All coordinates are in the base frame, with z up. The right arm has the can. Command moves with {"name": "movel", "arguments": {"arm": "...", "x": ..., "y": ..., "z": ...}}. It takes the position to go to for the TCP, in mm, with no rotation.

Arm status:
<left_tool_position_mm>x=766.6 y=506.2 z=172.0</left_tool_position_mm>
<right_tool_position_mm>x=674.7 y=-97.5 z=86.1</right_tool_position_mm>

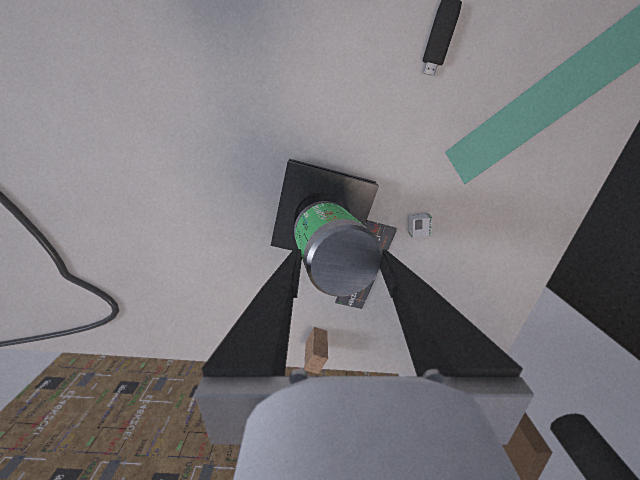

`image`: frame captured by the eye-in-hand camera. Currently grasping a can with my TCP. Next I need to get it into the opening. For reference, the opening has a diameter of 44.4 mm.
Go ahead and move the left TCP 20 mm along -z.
{"name": "movel", "arguments": {"arm": "left", "x": 766.6, "y": 506.2, "z": 152.0}}
